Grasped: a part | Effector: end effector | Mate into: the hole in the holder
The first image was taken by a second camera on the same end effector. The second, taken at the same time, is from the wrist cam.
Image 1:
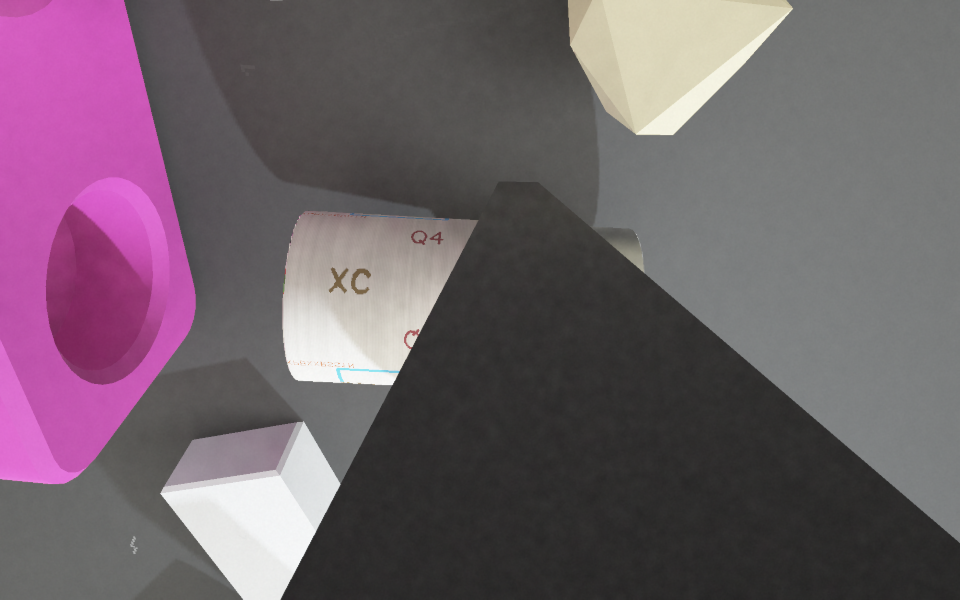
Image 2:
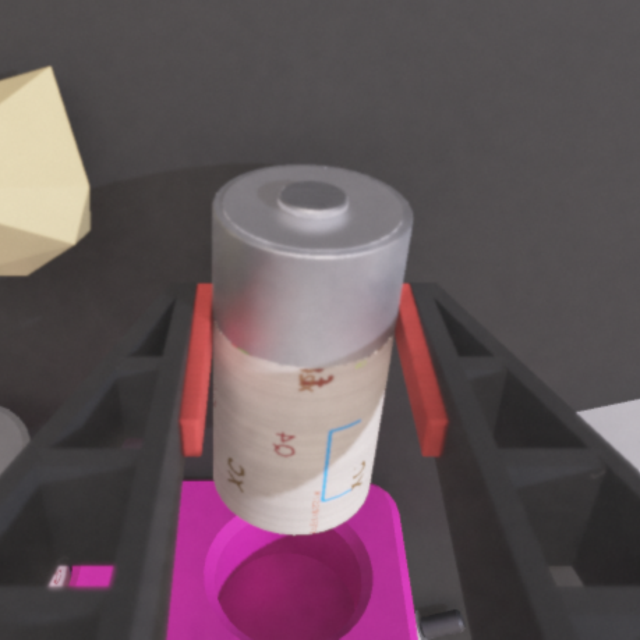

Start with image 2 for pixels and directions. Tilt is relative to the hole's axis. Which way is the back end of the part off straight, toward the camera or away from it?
Away from the camera, by 5°.

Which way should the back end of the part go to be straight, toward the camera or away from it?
Toward the camera, by 5°.

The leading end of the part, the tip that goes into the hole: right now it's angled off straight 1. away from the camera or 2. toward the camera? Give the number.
2

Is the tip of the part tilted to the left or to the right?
The tip is tilted to the left.

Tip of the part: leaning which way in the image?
Left
